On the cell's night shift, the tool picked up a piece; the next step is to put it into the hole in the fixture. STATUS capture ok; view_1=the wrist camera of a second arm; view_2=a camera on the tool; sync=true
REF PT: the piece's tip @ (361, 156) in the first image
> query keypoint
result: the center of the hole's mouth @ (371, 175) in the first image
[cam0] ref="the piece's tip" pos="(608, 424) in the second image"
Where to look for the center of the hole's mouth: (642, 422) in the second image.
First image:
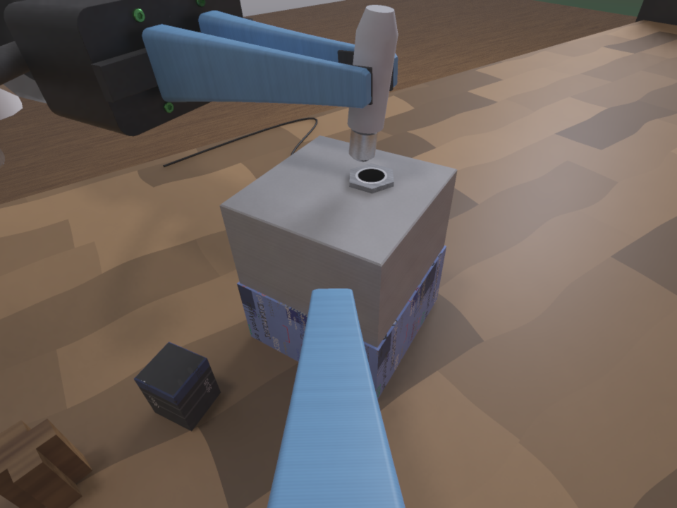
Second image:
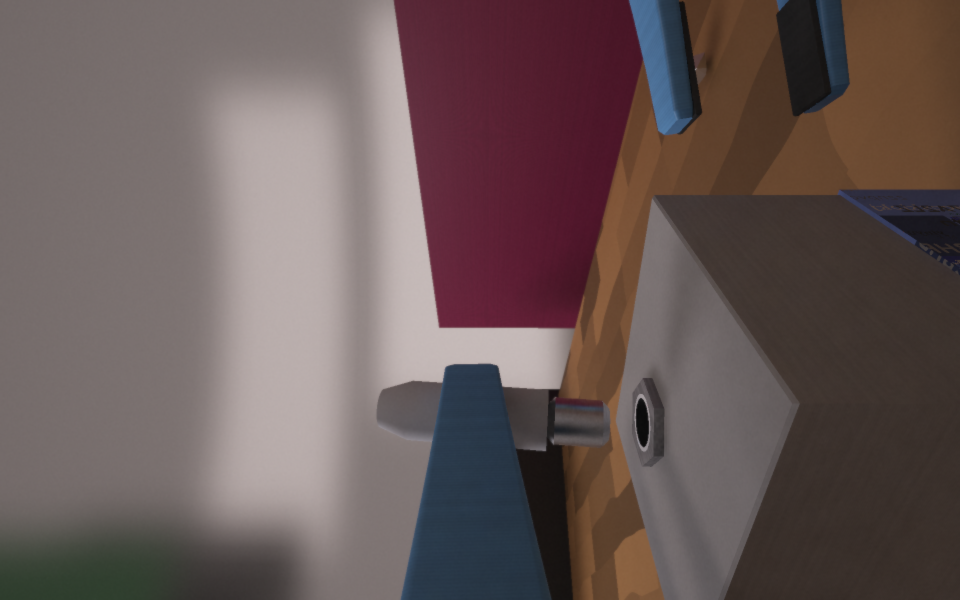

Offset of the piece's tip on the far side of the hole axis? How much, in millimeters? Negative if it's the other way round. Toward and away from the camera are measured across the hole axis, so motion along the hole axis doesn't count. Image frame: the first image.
-1
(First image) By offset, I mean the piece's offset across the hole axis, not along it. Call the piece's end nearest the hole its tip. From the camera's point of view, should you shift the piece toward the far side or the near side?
The far side
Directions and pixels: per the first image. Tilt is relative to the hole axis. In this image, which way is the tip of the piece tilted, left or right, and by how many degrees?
Left, 6 degrees
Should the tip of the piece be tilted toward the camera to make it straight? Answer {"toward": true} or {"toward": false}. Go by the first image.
{"toward": true}
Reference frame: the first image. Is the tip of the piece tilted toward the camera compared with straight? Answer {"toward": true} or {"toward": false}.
{"toward": false}
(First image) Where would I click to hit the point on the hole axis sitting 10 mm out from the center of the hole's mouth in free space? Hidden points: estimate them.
(371, 153)
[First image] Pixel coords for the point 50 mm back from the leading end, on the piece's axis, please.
(378, 21)
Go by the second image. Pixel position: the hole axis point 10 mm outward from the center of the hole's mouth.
(600, 422)
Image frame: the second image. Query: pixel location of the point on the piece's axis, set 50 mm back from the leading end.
(397, 409)
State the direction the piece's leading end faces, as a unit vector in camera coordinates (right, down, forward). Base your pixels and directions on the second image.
[0.99, 0.05, -0.12]
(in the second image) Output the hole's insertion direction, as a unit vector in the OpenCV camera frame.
[1.00, 0.00, -0.02]
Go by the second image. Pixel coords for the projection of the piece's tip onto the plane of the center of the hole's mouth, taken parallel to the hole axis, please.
(647, 424)
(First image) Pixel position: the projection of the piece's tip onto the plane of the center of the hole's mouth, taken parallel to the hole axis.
(361, 176)
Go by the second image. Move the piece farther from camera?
Yes
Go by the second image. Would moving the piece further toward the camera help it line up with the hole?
No
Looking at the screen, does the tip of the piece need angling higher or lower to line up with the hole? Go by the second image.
Higher
